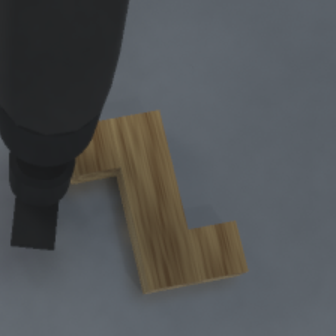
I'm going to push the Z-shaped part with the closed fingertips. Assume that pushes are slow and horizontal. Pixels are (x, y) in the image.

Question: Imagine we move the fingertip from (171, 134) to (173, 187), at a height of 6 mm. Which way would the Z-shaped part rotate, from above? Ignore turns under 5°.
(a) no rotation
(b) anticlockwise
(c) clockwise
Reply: a
